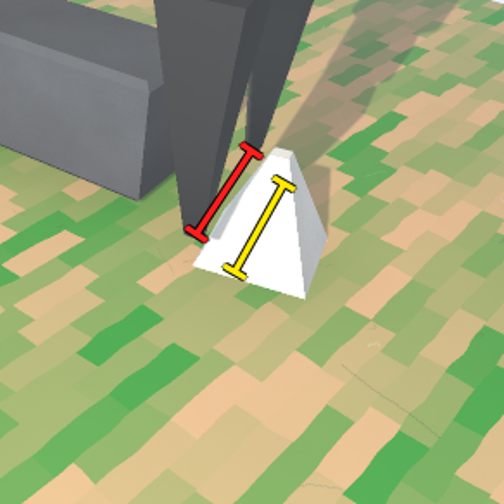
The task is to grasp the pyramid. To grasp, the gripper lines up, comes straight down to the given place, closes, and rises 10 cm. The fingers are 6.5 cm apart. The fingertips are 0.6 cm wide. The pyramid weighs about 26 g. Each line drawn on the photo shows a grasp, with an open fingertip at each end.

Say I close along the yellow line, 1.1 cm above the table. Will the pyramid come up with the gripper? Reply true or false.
true
